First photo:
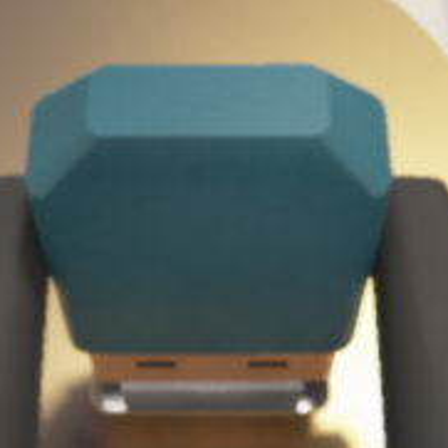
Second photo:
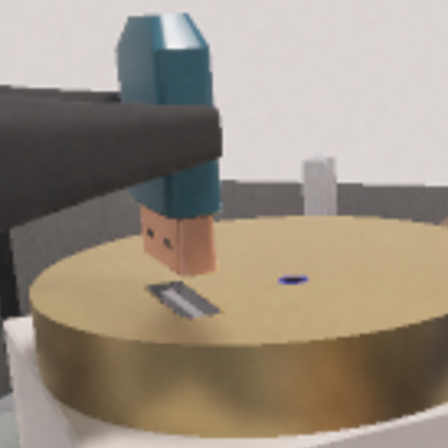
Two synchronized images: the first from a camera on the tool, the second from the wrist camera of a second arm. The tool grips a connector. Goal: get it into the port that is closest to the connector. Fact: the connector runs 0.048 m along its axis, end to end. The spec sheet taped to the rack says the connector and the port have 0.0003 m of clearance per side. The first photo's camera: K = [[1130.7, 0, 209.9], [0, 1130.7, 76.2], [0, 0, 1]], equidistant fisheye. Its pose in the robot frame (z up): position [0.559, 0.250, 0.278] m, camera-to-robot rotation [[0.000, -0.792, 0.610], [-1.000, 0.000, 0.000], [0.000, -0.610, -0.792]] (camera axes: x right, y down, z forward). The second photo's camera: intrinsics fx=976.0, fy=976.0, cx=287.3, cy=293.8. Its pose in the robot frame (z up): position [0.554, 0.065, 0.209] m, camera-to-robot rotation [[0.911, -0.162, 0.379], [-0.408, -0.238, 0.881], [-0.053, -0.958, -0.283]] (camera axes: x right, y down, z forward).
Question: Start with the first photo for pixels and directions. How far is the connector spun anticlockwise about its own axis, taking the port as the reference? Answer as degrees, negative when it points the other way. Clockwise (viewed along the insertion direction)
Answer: 0.0
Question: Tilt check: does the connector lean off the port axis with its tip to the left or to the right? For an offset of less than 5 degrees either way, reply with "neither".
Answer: neither
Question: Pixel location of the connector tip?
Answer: (212, 352)
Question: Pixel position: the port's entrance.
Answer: (212, 379)
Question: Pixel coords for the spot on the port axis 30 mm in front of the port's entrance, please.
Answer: (212, 260)
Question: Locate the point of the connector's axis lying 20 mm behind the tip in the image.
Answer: (211, 269)
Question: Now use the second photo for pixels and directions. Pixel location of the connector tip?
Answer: (179, 260)
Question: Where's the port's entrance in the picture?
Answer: (182, 299)
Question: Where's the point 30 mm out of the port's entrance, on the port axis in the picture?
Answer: (169, 152)
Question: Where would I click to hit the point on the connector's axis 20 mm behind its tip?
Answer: (170, 162)
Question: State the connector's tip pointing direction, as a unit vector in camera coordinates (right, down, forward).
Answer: [0.06, 0.96, 0.27]
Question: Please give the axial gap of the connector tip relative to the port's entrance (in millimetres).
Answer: 8.1
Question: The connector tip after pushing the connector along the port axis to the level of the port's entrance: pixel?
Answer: (182, 299)
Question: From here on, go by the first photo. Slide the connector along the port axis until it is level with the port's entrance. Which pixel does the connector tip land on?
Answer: (212, 379)
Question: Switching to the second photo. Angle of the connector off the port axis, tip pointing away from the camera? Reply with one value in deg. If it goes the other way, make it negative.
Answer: -0.5
